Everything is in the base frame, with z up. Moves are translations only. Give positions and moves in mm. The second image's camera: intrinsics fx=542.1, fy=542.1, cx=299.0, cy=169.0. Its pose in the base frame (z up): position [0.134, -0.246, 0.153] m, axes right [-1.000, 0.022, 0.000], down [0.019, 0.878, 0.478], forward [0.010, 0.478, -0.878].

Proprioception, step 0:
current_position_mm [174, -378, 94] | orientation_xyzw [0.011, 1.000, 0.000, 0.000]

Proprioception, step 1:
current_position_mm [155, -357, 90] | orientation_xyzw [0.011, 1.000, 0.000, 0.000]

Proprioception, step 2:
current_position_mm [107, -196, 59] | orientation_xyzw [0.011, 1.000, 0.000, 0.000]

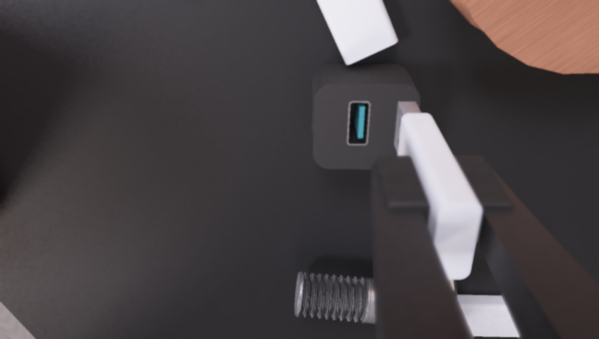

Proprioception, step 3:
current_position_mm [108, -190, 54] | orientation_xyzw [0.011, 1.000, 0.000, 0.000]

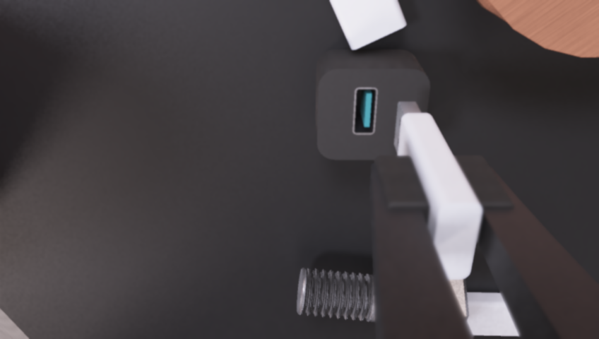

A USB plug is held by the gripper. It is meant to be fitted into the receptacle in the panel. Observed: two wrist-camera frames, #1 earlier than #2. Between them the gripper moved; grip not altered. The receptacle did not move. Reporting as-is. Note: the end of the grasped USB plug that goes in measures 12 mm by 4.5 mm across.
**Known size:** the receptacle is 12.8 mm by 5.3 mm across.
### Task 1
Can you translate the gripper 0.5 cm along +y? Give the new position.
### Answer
[108, -185, 54]
